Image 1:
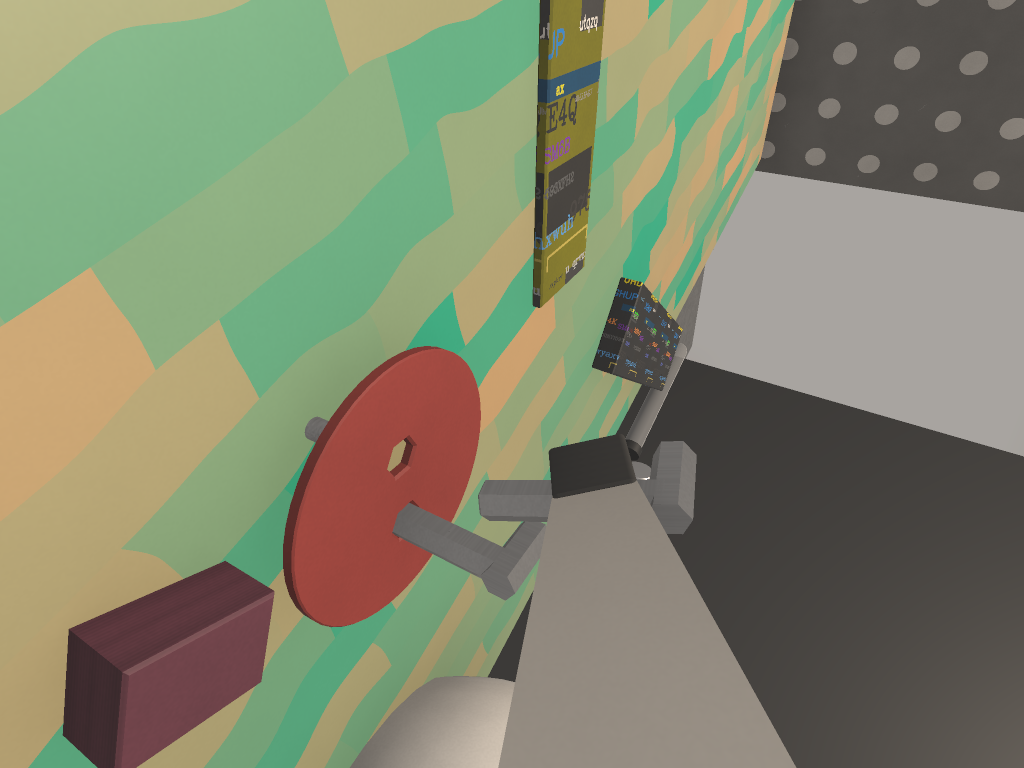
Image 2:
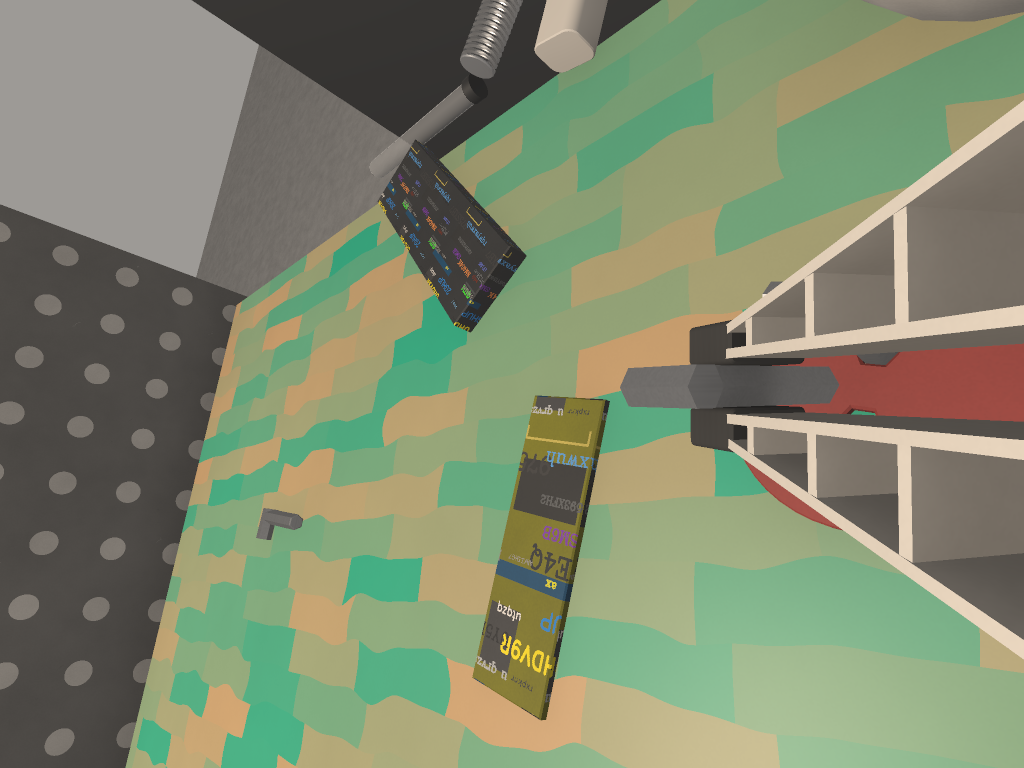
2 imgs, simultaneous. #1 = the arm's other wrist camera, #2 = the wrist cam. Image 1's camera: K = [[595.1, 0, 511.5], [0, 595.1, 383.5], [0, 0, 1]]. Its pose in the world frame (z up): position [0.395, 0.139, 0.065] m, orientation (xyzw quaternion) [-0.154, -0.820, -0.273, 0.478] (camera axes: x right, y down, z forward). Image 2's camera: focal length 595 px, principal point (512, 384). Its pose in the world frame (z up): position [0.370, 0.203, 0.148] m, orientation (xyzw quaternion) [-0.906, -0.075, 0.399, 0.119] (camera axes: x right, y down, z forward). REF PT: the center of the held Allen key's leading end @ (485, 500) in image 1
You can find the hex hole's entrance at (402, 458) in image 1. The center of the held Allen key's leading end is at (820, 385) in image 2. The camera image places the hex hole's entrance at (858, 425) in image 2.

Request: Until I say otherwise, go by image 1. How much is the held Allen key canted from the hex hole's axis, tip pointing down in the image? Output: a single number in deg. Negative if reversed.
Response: +21
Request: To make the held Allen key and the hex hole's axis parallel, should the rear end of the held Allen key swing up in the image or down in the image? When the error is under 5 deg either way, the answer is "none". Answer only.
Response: Down
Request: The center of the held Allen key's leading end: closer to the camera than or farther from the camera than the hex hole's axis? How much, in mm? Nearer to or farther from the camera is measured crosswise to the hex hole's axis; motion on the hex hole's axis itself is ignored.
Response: Farther, 4.1 mm
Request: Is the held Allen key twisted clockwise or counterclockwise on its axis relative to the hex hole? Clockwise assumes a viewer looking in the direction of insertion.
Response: Counterclockwise
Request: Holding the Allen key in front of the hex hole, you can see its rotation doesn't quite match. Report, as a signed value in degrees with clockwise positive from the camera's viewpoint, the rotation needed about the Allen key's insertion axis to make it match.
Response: +6 degrees
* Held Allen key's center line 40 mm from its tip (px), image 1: (671, 502)
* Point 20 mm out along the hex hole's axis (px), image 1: (476, 490)
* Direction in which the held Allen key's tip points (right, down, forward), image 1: [-0.92, 0.07, 0.38]
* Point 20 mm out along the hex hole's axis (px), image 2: (827, 404)
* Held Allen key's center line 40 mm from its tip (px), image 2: (686, 386)
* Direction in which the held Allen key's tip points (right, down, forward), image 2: [0.87, -0.01, 0.48]
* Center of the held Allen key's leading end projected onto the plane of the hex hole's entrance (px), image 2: (853, 409)
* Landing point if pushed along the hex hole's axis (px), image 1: (408, 466)
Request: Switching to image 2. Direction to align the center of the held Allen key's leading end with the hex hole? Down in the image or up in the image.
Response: Down
